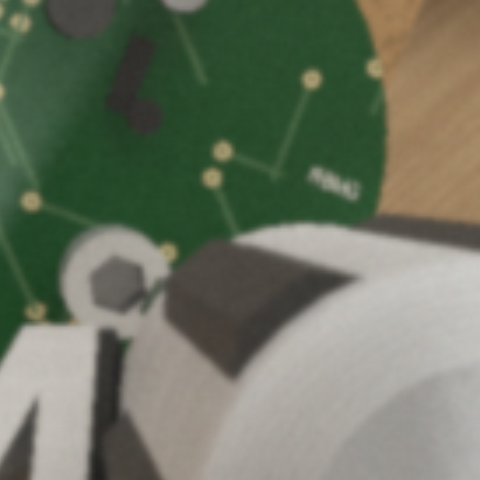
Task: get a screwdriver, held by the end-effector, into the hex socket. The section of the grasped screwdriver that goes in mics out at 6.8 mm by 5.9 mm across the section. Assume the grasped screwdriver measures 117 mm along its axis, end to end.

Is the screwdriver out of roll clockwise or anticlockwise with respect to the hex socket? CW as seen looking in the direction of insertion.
anticlockwise
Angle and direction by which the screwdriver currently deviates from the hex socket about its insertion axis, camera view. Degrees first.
22.4° counterclockwise
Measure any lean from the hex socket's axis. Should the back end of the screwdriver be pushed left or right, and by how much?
Right, 1.9°
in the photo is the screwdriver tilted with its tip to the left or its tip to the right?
right
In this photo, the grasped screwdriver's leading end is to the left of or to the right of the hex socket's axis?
right
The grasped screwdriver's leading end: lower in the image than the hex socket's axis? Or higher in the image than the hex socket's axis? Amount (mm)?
higher, 2 mm
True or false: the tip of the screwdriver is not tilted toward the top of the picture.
True
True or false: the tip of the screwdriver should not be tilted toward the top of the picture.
False
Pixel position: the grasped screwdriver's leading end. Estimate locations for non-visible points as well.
[174, 308]
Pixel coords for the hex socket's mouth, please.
[118, 285]
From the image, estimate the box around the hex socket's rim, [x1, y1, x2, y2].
[89, 255, 147, 314]
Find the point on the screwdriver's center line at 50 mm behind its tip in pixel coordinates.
[243, 362]
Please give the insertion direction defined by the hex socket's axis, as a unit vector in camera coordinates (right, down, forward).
[-0.23, -0.10, 0.97]
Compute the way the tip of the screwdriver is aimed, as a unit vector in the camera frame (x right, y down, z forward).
[-0.19, -0.05, 0.98]
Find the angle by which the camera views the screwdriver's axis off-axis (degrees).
6.7 degrees
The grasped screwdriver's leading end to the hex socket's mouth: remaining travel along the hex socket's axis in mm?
Can't tell exactly when looking along the axis: roughly 21 to 43 mm. A side view would settle it.
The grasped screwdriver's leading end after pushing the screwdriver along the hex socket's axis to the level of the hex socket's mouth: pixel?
[133, 267]
